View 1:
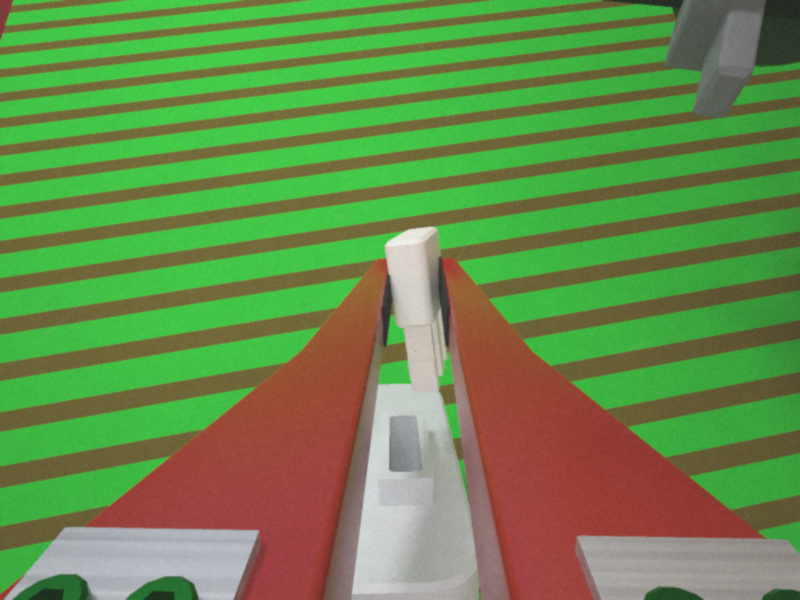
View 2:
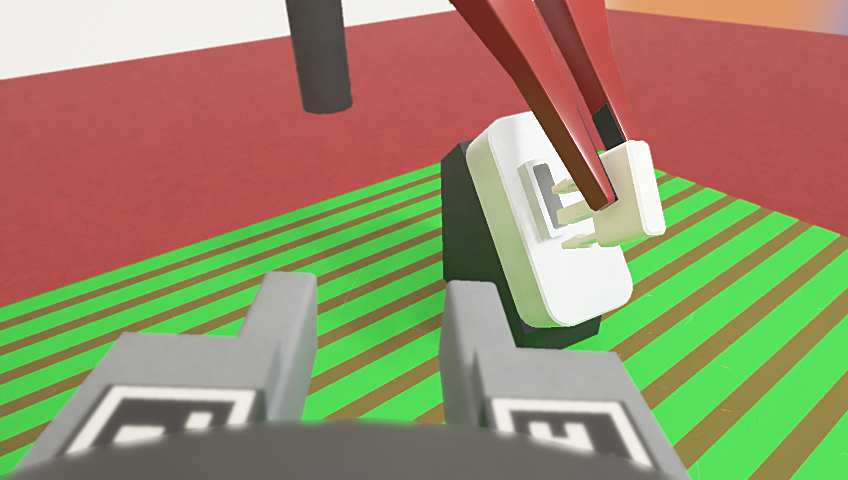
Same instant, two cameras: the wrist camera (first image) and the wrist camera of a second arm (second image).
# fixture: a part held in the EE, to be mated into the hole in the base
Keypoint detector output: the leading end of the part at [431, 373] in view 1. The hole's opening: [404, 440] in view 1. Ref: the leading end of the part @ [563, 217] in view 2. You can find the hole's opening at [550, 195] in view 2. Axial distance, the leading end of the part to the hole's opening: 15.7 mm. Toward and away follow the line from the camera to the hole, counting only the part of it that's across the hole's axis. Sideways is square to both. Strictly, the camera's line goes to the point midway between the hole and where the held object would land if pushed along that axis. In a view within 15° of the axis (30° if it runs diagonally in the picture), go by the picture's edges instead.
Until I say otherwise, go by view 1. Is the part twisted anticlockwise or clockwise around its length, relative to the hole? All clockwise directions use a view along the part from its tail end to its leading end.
Clockwise
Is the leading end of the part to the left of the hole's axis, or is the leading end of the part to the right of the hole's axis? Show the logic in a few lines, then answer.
Leading end at [431, 373], hole at [404, 440]
Gap along the axis ≈ 15.7 mm
Pushed straight in, it lands at [431, 420]
Its miss has a component of 27.3 px to the right
Scale that way ≈ 3.33 px/mm
Offset = 27.3 / 3.33 = 8.2 mm
Answer: Right
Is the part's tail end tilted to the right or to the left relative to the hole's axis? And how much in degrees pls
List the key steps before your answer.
Leading end at [431, 373]
30 mm back along its center line: [418, 277]
If it were straight, that would be at [431, 276]
The difference has a component of 12.3 px to the left
At about 3.45 px/mm, that's 12.3 / 3.45 = 3.6 mm
Its tail end leans asin(3.6 / 30) = 7° that way, so its leading end points to the right
Answer: Left, 7°
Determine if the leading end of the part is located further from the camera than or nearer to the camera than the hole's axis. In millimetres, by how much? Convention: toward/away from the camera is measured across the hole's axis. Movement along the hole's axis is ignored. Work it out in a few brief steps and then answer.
View 1: leading end at [431, 373], hole at [404, 440]
View 2: leading end at [563, 217], hole at [550, 195]
Let g be the gap along the axis, d the offset away from view 1's camera, and s the offset to the right in view 1
s ≈ 8.2 mm
In view 1 it looks 19.6 mm out along the axis: 0.86 g + 0.5 d - 0.02 s = 19.6
In view 2 it looks 10.5 mm across the axis (down is positive): 0.98 d - 0.19 s = 10.5
Solving: g = 15.8 mm, d = 12.3 mm
Answer: Further, 12.3 mm
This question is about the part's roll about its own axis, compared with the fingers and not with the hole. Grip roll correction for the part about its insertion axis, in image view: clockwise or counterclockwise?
counterclockwise
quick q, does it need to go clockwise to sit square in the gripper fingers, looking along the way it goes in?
no
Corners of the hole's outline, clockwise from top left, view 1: [389, 415], [416, 415], [422, 471], [388, 472]
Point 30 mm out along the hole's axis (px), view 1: [402, 341]
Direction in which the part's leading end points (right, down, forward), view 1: [0.14, 0.96, 0.22]
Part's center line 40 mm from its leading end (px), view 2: [641, 188]
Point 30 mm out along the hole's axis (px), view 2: [592, 175]
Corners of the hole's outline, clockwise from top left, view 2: [531, 166], [547, 162], [569, 225], [554, 230]
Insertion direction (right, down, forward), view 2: [-0.31, 0.18, 0.93]
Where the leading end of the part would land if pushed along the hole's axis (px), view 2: [543, 225]
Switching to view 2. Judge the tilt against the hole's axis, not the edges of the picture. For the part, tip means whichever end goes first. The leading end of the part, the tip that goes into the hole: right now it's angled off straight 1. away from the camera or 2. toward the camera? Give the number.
2
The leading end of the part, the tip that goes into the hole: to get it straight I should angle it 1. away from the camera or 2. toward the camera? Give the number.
1
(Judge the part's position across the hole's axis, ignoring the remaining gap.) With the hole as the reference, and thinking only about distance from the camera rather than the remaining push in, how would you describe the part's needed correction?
Further from the camera
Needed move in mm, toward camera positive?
-10.0 mm
